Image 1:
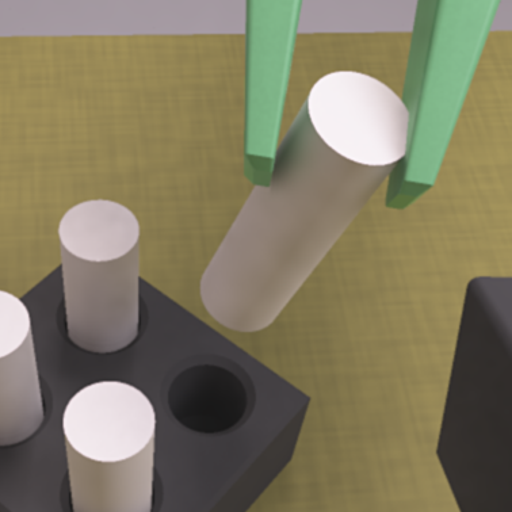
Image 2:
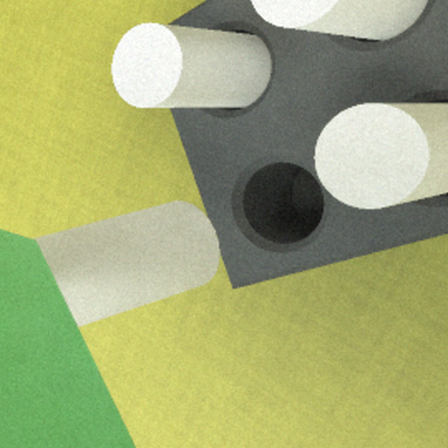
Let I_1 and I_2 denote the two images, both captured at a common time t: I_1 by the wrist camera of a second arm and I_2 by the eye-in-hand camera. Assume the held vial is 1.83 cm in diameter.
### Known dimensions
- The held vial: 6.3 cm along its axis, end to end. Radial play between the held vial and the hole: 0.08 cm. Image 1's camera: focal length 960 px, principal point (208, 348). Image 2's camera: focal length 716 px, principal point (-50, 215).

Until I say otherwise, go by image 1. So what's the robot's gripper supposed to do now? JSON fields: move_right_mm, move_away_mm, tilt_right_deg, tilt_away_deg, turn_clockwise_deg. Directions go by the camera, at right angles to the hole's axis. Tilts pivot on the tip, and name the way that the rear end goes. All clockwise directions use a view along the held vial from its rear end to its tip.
{"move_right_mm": -3.8, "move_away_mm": -3.0, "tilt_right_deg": -14, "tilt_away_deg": 6, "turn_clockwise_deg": 0}
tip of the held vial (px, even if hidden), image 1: (239, 295)
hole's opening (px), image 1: (208, 394)
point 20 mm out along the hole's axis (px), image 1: (214, 350)
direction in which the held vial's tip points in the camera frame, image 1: [-0.29, 0.41, 0.86]
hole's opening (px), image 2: (277, 203)
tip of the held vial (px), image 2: (188, 242)
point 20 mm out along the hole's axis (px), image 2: (234, 211)
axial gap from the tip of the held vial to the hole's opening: 38.0 mm
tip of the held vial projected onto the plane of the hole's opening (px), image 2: (277, 223)
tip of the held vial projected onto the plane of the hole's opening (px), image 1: (224, 386)
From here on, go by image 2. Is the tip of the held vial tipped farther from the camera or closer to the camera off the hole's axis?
closer
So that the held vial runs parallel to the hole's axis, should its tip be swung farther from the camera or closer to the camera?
farther
